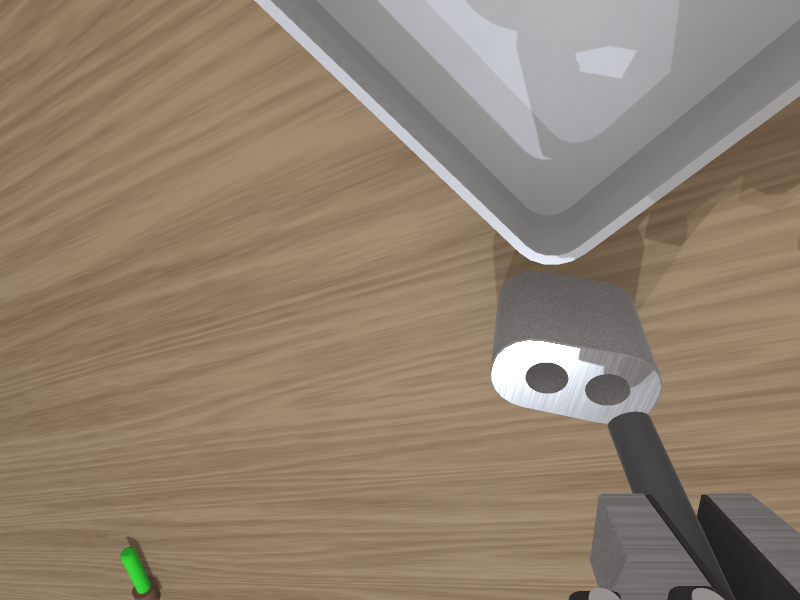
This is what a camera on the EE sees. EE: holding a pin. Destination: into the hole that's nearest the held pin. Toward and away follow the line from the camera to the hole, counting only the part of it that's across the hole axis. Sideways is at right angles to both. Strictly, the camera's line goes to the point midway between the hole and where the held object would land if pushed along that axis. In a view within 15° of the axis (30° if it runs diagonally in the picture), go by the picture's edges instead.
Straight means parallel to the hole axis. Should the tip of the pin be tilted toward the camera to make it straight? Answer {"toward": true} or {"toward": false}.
{"toward": false}
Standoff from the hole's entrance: 11.4 mm
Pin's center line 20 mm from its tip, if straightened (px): (646, 494)
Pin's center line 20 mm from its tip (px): (663, 505)
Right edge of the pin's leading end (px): (650, 418)

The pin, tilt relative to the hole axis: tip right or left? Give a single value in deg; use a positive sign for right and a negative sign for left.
-8

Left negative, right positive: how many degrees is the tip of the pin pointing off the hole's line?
-8°
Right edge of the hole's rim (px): (630, 387)

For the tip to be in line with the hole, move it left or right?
Left

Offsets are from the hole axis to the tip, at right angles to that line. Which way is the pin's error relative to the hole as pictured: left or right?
Right
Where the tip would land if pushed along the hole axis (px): (621, 391)
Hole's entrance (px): (607, 390)
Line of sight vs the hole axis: 42°
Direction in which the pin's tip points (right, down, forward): [0.00, -0.68, 0.74]
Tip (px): (629, 423)
